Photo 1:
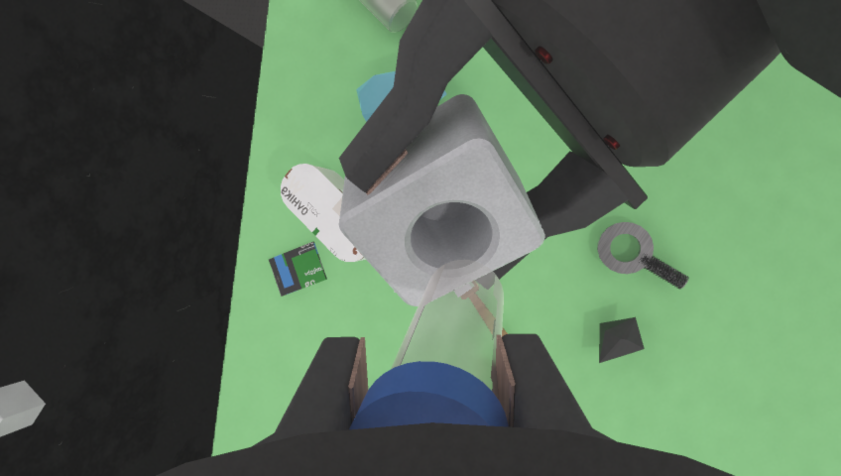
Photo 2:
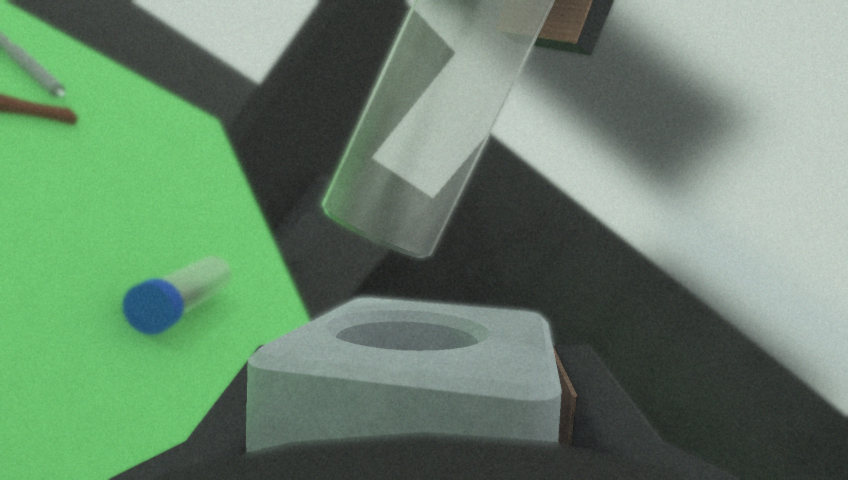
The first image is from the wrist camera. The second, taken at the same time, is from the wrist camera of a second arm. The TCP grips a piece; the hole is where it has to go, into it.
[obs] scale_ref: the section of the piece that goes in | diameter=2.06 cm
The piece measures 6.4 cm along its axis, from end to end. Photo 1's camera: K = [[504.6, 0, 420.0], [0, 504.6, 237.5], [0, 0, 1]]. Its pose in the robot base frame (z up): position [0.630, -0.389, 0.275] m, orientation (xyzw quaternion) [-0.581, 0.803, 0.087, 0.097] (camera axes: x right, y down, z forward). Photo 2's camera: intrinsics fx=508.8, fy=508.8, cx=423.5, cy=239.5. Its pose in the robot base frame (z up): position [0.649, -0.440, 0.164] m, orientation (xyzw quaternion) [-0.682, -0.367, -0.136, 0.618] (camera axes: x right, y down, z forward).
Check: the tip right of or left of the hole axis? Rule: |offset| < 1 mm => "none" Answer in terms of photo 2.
Left

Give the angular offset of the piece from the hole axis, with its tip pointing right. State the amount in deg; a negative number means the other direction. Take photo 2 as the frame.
-23

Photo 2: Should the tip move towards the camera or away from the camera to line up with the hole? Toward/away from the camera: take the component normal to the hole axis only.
Towards

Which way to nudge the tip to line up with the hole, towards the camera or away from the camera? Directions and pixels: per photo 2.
Towards

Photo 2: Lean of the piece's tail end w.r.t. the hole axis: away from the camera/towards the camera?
Towards

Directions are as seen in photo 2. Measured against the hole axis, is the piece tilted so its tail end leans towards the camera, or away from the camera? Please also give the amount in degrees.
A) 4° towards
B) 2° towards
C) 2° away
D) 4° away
A
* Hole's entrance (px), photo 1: (452, 240)
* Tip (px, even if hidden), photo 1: (465, 294)
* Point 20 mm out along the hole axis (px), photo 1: (460, 287)
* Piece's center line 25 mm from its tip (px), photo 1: (454, 338)
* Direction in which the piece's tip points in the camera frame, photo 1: [0.18, -0.29, 0.94]
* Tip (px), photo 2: (375, 233)
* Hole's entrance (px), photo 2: (407, 327)
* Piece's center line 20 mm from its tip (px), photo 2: (425, 126)
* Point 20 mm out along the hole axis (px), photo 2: (413, 208)
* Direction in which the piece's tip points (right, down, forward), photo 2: [-0.43, 0.90, 0.10]
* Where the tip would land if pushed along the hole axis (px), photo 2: (371, 321)
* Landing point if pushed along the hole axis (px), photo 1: (458, 259)

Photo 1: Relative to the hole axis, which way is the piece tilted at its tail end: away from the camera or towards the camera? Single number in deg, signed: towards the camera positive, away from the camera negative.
21

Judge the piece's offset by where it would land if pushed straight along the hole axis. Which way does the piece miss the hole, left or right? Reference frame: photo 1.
right
